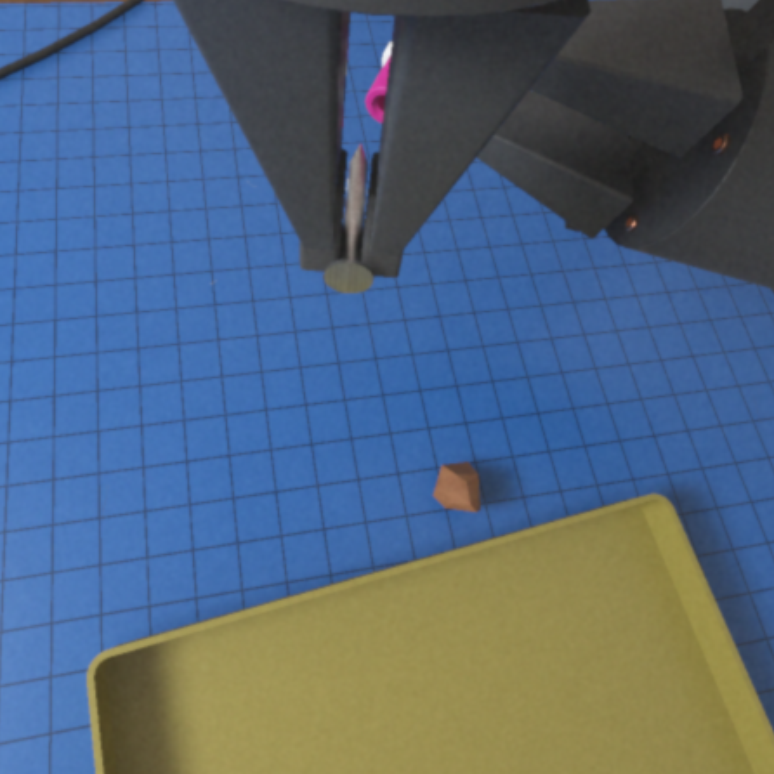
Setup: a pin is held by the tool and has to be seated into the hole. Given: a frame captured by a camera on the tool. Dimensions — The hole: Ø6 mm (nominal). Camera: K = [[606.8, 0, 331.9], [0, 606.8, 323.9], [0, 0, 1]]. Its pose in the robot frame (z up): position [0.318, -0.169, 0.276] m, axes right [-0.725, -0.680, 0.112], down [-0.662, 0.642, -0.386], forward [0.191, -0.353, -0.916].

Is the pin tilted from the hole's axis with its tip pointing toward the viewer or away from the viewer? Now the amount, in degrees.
10° away

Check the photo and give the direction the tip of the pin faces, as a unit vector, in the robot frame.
[0.59, -0.79, -0.17]

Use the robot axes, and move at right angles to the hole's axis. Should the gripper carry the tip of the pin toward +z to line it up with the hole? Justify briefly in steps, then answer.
Move to the right ≈ 1.4 mm, along [-0.93, -0.33, -0.17]
Move away from the viewer ≈ -3.7 mm, along [0.15, 0.10, -0.98]
z: 1.4 × -0.17 + -3.7 × -0.98 = 3.4 mm
=> Yes

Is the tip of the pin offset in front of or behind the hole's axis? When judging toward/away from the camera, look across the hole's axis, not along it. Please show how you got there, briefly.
Tip at x=360, y=145, hole at x=386, y=108
Gap along the axis ≈ 11.8 mm
Pushed straight in, it lands at x=377, y=114
Its miss has a component of 10.6 px away from the viewer
Scale that way ≈ 2.89 px/mm
Offset = 10.6 / 2.89 = 3.7 mm
=> Behind

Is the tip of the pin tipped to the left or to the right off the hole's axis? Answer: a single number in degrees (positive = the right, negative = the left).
-15

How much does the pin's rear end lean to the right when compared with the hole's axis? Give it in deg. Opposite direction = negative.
+15

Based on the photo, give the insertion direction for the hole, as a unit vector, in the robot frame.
[0.34, -0.94, -0.04]

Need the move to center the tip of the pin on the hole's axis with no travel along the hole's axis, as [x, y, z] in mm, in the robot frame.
[-1.8, -0.8, 3.4]

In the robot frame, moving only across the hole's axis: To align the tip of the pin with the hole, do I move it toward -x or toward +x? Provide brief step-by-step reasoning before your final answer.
Move to the right ≈ 1.4 mm, along [-0.93, -0.33, -0.17]
Move away from the viewer ≈ -3.7 mm, along [0.15, 0.10, -0.98]
x: 1.4 × -0.93 + -3.7 × 0.15 = -1.9 mm
=> -x

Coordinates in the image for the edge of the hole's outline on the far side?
x=382, y=115

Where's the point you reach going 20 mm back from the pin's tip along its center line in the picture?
x=355, y=202

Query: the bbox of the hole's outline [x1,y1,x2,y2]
[375, 98, 397, 117]

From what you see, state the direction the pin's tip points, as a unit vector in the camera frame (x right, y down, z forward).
[0.09, -0.84, 0.54]

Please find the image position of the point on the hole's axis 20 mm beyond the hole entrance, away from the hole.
x=358, y=161

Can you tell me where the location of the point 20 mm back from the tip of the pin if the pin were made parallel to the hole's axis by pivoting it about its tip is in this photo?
x=329, y=202
